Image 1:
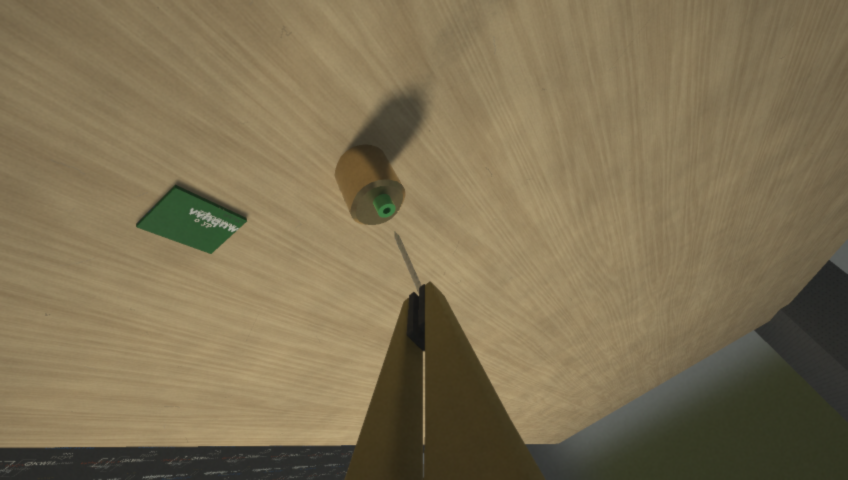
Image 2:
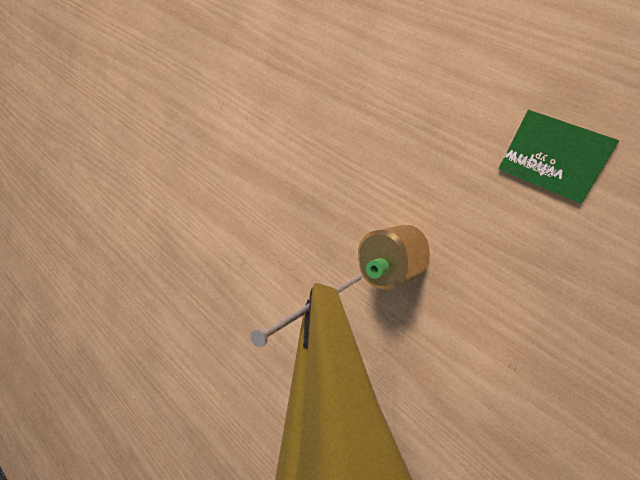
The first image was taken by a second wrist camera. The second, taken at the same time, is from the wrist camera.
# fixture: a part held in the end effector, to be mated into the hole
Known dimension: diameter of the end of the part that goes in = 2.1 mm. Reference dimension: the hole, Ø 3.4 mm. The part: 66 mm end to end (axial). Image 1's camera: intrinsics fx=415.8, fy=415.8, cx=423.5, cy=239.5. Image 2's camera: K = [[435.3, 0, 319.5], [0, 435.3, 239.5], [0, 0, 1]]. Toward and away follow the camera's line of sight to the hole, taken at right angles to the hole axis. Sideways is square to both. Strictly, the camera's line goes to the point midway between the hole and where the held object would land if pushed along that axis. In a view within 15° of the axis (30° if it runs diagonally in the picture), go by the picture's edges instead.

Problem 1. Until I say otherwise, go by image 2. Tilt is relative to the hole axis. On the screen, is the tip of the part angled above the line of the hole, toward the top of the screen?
Yes
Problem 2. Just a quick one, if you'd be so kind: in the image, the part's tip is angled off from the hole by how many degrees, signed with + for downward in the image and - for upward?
-5°
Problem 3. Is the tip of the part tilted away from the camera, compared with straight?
Yes
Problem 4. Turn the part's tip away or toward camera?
toward
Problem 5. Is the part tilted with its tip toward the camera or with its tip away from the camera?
It's tilted 4° with its tip away from the camera.
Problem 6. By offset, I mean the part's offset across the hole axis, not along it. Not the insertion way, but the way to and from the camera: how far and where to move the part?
1.3 mm farther from the camera
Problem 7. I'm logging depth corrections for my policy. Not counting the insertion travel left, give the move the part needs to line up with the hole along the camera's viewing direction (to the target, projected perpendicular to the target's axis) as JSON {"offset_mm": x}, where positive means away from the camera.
{"offset_mm": 1.3}
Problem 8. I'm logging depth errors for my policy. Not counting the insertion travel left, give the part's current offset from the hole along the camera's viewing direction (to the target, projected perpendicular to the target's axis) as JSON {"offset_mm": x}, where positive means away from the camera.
{"offset_mm": -1.3}
